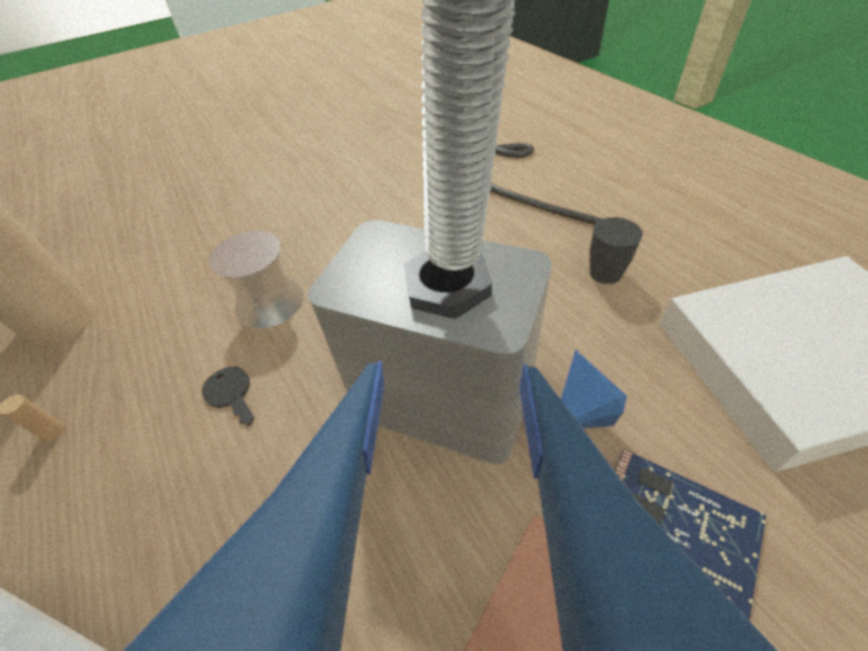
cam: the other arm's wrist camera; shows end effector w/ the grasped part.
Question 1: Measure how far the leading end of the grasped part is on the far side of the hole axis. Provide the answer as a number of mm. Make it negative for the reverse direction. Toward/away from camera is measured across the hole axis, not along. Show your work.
Lower end at [453, 249], hole at [446, 272]
Gap along the axis ≈ 13.2 mm
Pushed straight in, it lands at [454, 276]
Its miss has a component of 4.1 px nearer to the camera
Scale that way ≈ 1.81 px/mm
Offset = 4.1 / 1.81 = 2.3 mm
Final answer: -2.3

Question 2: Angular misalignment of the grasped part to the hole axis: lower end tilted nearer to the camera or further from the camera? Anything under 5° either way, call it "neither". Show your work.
If it were straight, the grasped part would be seen about 50° from end-on
It's seen about 40° from end-on
Its upper end leans 50 - 40 = 10° nearer to the camera, so its lower end points further from the camera
Final answer: Further

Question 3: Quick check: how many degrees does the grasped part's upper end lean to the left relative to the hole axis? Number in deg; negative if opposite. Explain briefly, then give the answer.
Lower end at [453, 249]
50 mm back along its center line: [460, 123]
If it were straight, that would be at [446, 105]
The difference has a component of 12.9 px to the right
At about 3.78 px/mm, that's 12.9 / 3.78 = 3.4 mm
Its upper end leans asin(3.4 / 50) = 4° that way, so its lower end points to the left
Final answer: -4

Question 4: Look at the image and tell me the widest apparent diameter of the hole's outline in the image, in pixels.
56 px

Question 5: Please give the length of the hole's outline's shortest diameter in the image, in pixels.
38 px

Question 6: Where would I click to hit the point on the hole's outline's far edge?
[445, 254]

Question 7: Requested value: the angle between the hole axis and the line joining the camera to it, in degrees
47°
